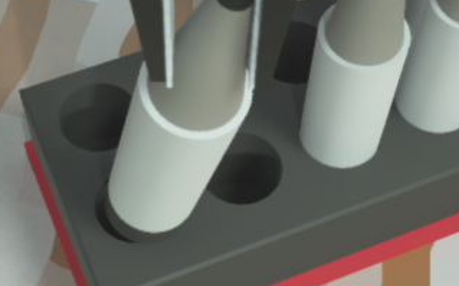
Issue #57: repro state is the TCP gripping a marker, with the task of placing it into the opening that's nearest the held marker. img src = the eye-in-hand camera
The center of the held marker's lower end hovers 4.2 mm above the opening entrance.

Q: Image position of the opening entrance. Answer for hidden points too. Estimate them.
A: (137, 204)
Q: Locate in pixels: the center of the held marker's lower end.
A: (146, 204)
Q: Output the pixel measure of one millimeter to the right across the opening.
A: 4.4
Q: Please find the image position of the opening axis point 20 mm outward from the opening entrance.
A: (132, 160)
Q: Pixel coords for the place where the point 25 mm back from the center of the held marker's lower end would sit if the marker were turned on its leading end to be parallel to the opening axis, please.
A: (141, 146)
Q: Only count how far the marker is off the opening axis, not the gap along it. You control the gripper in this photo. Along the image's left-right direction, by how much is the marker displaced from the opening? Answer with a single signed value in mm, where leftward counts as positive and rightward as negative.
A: -2.1 mm
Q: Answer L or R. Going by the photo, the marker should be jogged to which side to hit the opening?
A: L
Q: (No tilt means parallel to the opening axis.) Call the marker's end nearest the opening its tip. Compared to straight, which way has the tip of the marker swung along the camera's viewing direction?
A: Away from the camera
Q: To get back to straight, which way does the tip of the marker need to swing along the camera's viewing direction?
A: Toward the camera
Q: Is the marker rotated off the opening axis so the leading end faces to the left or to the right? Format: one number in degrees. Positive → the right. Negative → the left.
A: -9
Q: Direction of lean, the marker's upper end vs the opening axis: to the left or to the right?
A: right
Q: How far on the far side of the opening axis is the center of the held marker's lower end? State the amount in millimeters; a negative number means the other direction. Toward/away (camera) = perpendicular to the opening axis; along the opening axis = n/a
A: -2.4
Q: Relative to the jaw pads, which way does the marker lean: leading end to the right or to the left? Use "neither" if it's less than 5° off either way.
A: left
